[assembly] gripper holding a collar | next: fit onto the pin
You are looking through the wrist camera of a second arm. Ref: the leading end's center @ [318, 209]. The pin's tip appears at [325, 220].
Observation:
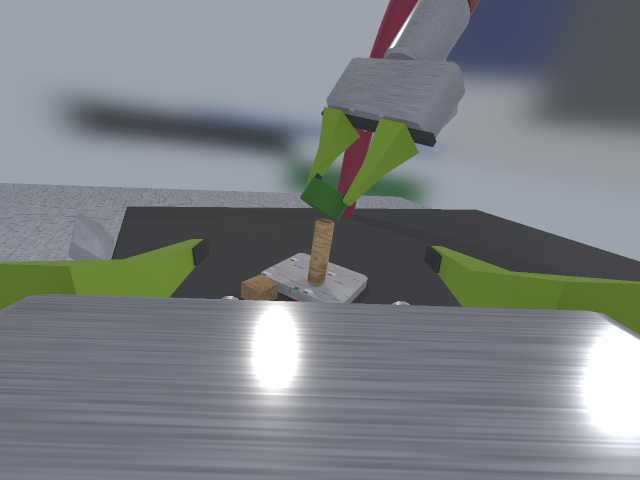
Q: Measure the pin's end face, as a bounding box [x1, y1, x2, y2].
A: [318, 218, 332, 223]

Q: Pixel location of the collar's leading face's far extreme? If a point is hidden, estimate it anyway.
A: [316, 210]

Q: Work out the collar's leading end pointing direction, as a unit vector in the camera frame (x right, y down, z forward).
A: [-0.54, 0.84, 0.04]

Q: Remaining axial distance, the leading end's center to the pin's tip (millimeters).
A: 12.1 mm

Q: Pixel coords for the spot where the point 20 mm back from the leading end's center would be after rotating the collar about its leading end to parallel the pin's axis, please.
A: [321, 188]

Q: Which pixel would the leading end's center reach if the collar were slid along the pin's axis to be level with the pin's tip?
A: [316, 222]

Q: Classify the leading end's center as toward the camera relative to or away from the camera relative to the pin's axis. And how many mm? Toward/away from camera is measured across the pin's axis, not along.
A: Unclear from this view: somewhere between 20.0 mm toward and 5.0 mm toward. I'd look again from closer, or from another side.

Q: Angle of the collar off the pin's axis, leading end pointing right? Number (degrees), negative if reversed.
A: -24.2

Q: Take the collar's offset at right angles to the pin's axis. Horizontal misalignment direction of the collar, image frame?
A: left

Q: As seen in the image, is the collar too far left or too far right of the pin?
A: Too far left

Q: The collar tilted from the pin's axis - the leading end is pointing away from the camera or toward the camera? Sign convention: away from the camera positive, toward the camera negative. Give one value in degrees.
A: -18.9

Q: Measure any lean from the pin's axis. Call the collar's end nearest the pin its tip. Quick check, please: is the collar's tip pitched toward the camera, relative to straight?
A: Yes

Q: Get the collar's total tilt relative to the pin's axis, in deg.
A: 30.3°
